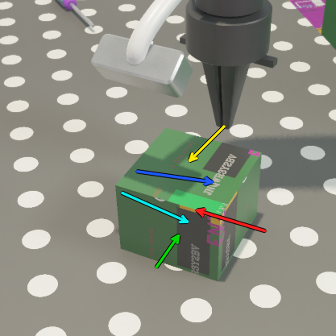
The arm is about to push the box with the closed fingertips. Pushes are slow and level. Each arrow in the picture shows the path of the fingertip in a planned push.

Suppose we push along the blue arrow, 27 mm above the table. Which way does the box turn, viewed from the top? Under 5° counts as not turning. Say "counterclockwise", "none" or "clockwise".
clockwise
